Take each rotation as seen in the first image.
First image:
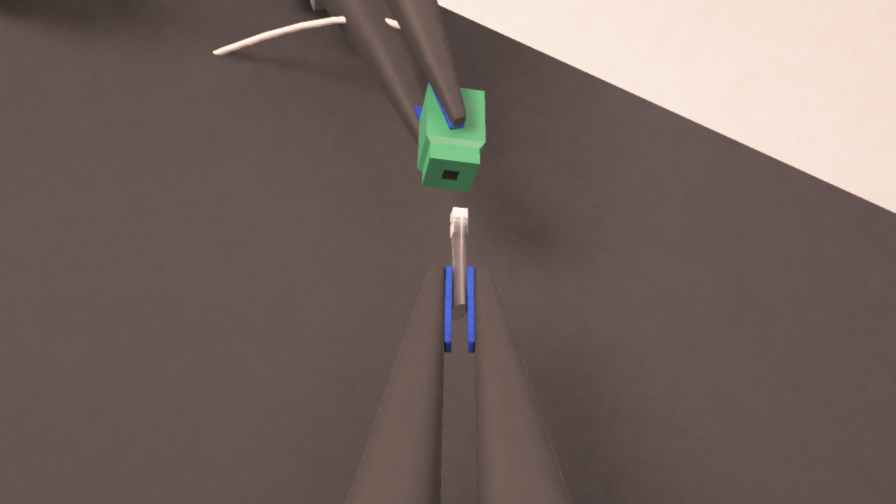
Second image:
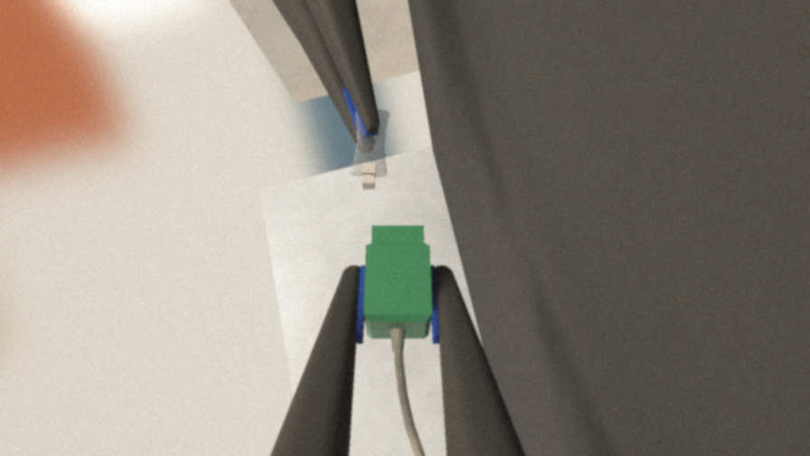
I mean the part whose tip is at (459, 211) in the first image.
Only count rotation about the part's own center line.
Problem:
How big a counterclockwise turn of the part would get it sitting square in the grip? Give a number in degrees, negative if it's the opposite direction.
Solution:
11
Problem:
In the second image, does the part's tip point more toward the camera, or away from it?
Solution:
Toward
